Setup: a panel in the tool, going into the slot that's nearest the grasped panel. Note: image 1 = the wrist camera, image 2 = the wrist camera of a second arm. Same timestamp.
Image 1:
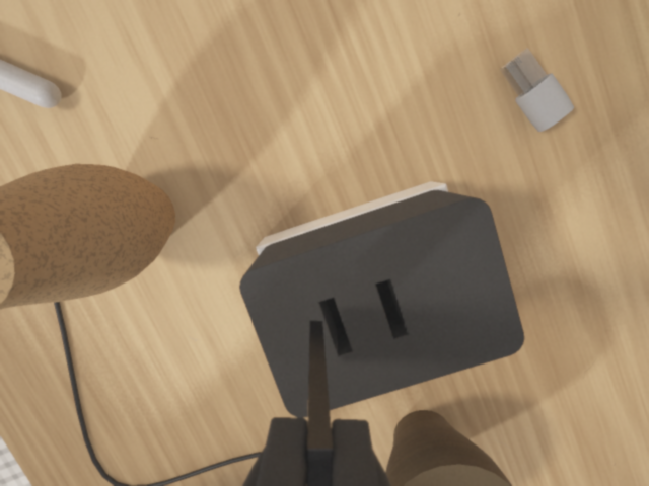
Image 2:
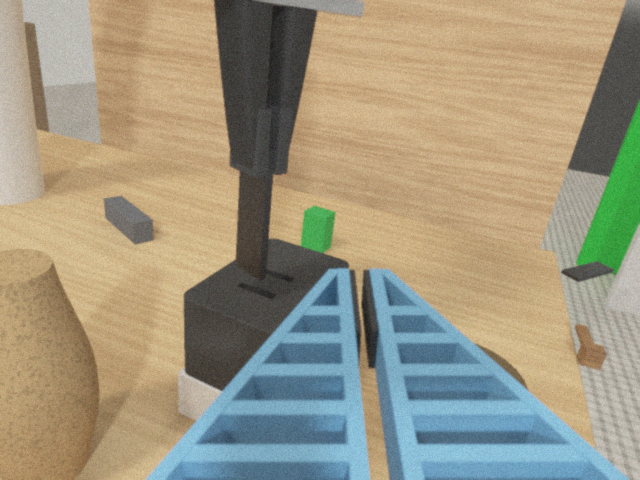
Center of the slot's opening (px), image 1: [336, 327]
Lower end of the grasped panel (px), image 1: [315, 350]
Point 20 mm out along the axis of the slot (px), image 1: [337, 355]
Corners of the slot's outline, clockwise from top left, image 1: [319, 302], [333, 297], [352, 352], [338, 356]
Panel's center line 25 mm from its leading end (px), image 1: [316, 393]
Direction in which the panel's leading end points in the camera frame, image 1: [-0.03, -0.14, 0.99]
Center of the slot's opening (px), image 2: [256, 290]
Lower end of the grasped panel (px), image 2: [250, 271]
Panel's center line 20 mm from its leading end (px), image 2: [252, 231]
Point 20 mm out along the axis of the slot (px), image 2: [259, 253]
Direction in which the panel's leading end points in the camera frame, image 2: [-0.11, 0.92, 0.38]
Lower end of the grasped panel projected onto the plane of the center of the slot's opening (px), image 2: [248, 296]
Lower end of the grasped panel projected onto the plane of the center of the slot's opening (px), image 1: [316, 333]
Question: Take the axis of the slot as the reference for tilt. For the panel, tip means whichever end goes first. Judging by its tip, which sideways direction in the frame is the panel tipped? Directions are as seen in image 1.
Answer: Left
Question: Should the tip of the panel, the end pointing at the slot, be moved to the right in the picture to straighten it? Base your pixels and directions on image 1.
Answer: Yes
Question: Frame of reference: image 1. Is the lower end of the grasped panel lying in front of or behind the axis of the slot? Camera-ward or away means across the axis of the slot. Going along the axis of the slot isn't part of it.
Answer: Behind
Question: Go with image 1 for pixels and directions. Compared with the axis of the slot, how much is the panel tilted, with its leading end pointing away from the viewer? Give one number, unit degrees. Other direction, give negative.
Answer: +2
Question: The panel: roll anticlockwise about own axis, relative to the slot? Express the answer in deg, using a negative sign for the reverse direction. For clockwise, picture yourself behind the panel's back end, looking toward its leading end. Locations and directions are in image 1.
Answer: -20
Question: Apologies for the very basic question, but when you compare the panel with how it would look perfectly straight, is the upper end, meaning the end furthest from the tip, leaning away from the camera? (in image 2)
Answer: Yes
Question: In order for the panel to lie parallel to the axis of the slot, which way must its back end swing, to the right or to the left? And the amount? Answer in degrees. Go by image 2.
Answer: 0 deg
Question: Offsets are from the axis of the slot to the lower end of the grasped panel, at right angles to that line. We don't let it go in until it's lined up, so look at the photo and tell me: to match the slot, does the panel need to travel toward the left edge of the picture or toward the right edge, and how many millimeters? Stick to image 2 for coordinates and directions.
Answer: Toward the right edge, 3.6 mm
